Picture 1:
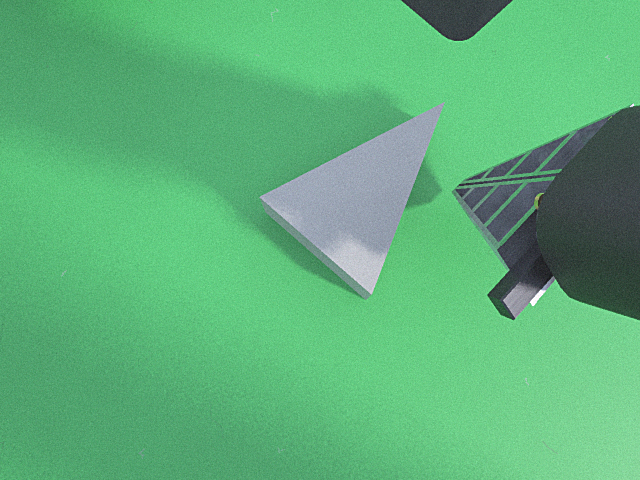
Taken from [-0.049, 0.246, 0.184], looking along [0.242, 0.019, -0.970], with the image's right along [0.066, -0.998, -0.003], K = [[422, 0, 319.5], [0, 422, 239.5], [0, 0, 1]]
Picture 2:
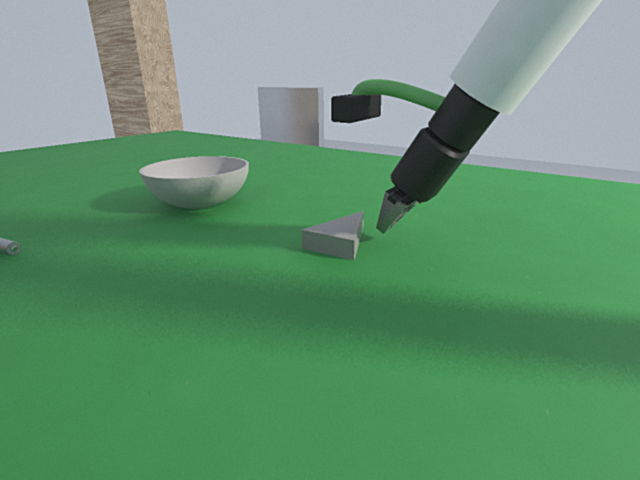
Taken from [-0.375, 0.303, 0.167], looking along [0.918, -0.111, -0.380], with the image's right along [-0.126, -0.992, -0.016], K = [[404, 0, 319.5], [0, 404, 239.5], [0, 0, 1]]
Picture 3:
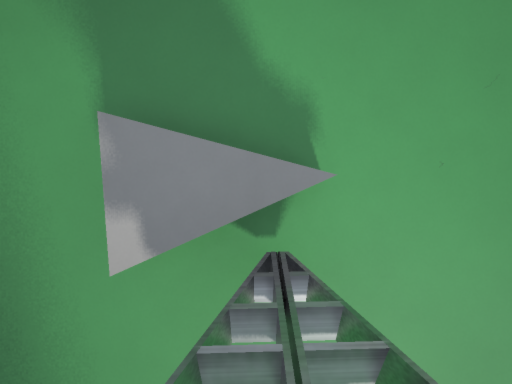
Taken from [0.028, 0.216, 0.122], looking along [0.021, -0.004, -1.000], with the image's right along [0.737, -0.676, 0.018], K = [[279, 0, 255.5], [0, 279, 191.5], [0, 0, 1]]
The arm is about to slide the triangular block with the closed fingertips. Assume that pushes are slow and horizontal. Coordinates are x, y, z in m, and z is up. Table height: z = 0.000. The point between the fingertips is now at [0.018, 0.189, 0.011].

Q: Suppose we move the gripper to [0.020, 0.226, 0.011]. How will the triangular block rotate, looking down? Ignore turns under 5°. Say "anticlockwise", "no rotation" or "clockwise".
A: anticlockwise

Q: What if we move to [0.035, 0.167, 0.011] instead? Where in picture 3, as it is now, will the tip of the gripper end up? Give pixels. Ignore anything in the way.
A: [344, 275]

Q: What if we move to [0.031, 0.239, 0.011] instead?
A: [215, 146]
